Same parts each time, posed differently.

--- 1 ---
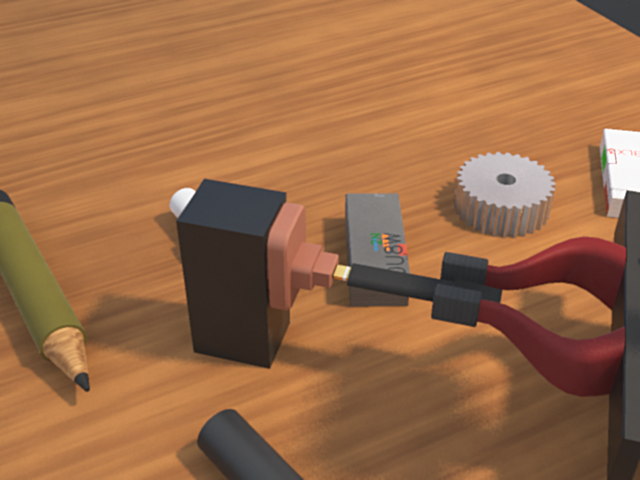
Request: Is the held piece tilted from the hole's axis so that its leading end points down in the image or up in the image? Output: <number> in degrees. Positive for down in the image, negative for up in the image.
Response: 0
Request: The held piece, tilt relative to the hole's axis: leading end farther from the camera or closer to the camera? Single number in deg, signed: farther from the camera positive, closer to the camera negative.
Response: 0
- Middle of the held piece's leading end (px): (335, 271)
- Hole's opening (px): (334, 271)

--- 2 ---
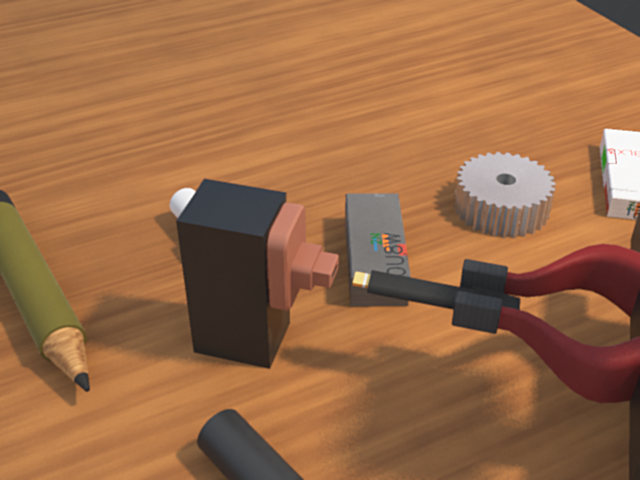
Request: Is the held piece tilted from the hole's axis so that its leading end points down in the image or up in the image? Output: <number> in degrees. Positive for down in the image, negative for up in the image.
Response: 0
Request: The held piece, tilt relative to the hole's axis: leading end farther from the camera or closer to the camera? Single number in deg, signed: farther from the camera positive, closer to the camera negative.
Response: -6
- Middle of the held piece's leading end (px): (354, 278)
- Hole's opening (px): (334, 271)

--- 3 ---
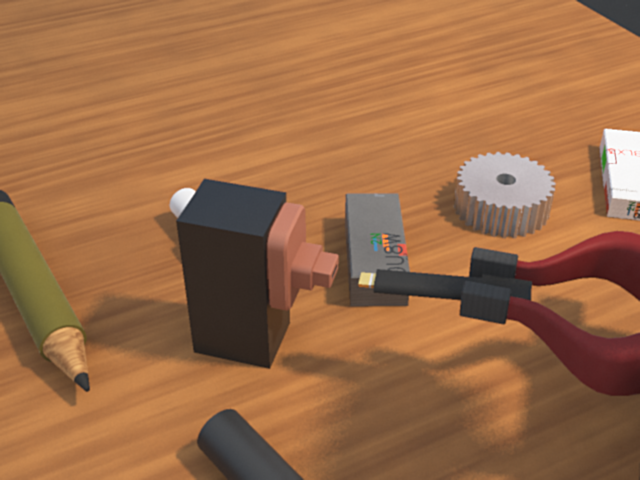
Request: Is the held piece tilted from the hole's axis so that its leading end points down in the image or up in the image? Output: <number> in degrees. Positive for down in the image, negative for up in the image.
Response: 6
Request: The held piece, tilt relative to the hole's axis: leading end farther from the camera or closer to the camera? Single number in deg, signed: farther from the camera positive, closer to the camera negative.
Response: -1
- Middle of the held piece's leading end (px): (360, 279)
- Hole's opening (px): (334, 271)

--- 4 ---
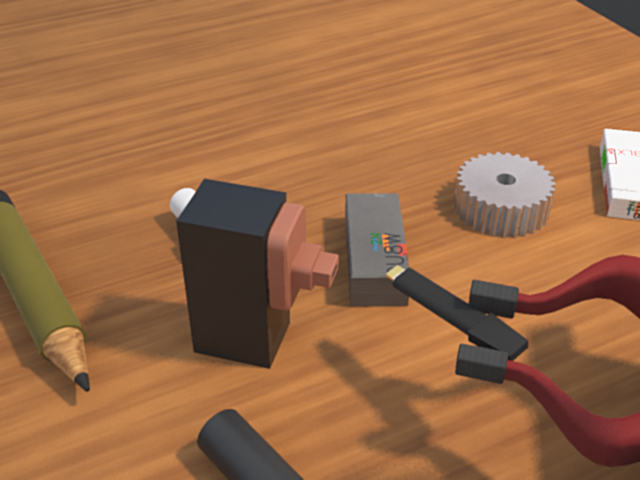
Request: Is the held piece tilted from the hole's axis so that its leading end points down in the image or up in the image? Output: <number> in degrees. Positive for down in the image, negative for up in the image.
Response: -18
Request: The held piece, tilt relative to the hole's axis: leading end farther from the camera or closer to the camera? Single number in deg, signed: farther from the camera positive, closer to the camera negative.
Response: 30
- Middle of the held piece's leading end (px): (391, 270)
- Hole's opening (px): (334, 271)

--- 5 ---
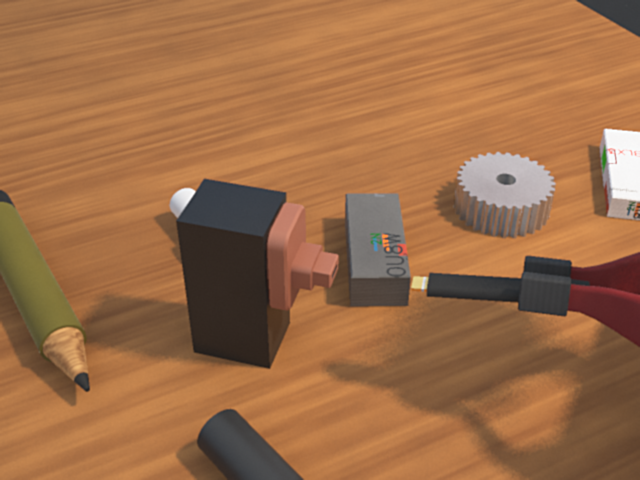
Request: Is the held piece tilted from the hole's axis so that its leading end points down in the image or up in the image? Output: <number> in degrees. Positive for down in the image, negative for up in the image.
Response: 7
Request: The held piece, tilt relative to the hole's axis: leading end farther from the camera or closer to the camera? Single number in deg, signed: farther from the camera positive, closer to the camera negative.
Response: 2
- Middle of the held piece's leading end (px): (412, 283)
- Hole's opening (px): (334, 271)

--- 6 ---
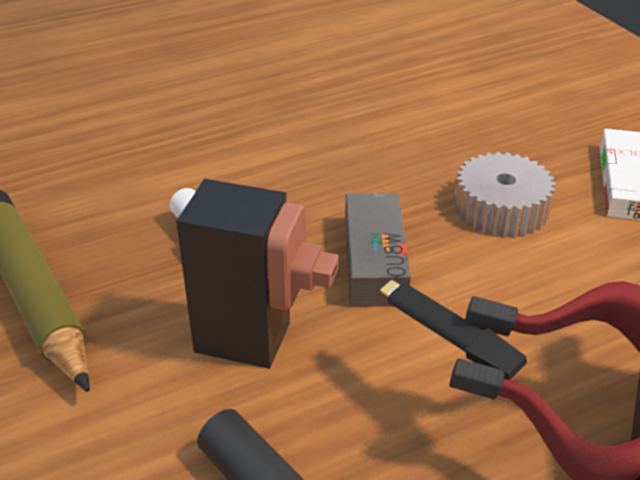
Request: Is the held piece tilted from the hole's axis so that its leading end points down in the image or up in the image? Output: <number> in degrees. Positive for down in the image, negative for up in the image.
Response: -18
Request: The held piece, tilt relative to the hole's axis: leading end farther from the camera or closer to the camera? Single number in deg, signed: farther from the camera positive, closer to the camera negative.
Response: 28
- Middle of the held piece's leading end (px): (386, 286)
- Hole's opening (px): (334, 271)

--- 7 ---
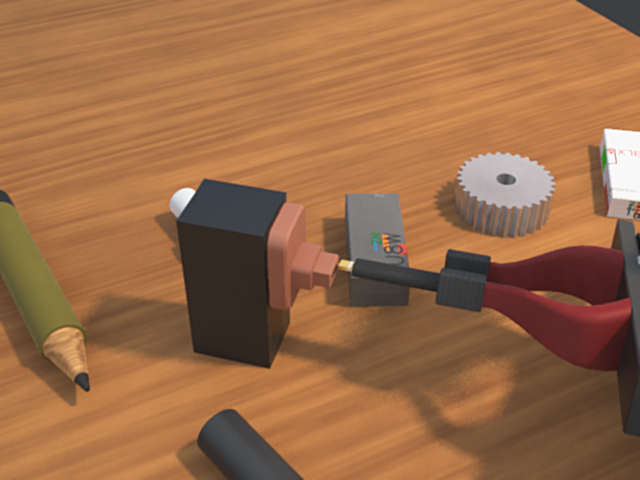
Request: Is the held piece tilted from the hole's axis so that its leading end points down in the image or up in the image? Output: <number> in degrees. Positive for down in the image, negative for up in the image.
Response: 0
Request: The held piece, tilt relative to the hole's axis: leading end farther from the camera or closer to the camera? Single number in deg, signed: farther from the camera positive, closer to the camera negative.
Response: 0
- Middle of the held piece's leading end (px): (339, 264)
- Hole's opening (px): (334, 271)

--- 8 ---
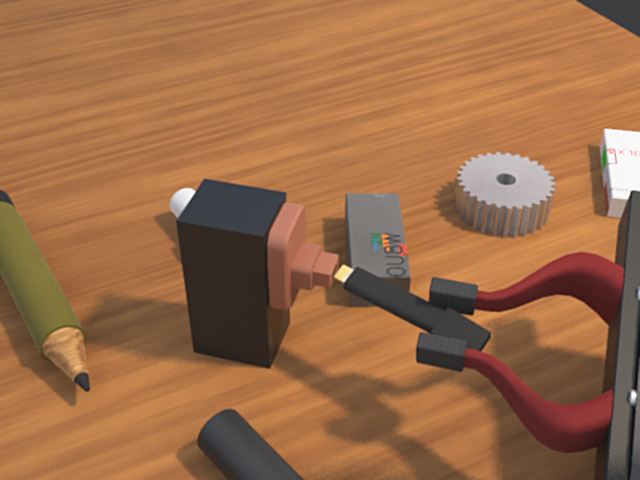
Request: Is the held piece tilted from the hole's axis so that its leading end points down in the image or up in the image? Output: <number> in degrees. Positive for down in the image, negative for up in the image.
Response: -15
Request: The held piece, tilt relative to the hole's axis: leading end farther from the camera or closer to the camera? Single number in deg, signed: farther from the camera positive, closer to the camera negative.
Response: 16
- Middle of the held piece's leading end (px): (338, 271)
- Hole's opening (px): (334, 271)
